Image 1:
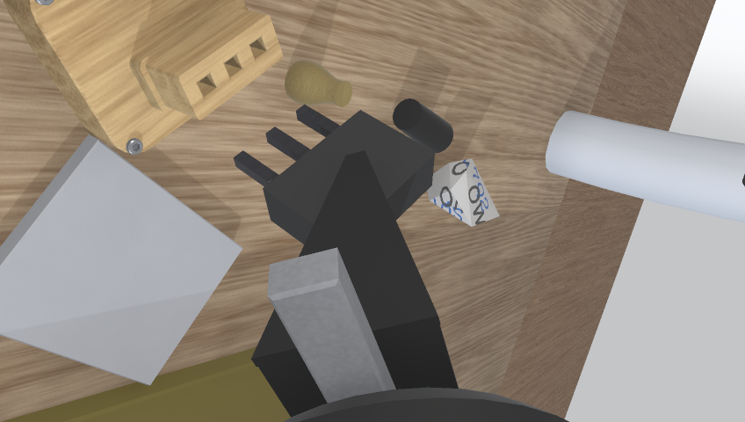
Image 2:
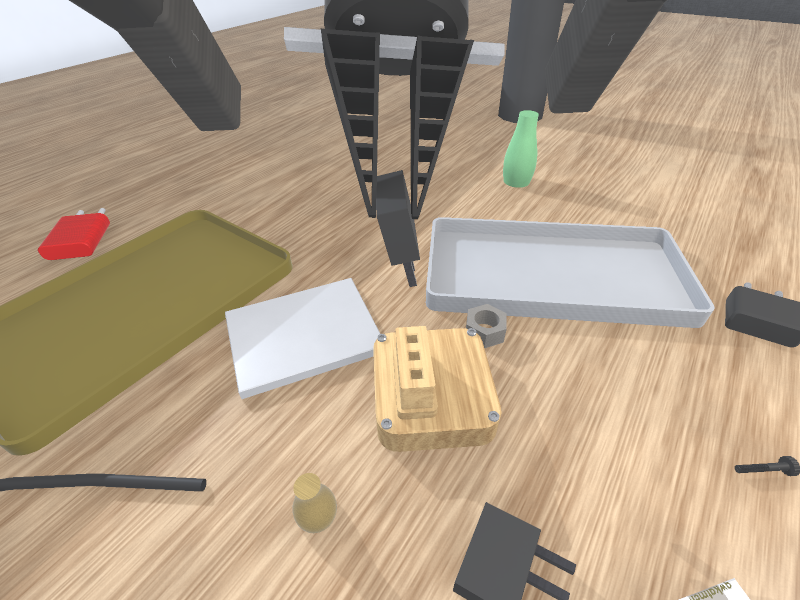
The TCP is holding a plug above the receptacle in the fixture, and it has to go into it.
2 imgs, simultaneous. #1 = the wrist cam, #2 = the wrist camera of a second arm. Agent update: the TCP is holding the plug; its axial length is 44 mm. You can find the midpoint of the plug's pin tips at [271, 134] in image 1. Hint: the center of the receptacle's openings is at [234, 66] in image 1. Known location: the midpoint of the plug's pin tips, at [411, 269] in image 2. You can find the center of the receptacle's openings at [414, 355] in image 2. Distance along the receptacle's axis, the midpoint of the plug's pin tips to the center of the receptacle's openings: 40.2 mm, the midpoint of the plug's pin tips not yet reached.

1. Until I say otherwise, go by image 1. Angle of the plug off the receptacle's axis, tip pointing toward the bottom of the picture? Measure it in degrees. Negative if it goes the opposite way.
-10
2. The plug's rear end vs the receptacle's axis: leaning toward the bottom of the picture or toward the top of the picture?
Down
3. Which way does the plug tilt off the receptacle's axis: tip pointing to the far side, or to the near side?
Near side
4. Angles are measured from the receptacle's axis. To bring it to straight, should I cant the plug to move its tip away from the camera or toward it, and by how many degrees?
Tip away from the camera, 7°
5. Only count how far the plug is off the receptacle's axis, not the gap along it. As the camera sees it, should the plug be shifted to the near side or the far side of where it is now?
the far side
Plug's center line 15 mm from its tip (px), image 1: [309, 159]
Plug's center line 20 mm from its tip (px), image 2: [402, 236]
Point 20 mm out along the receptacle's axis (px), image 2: [414, 328]
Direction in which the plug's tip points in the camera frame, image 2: [0.23, 0.74, 0.64]
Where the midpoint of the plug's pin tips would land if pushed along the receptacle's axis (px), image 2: [411, 325]
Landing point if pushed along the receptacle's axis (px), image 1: [185, 101]
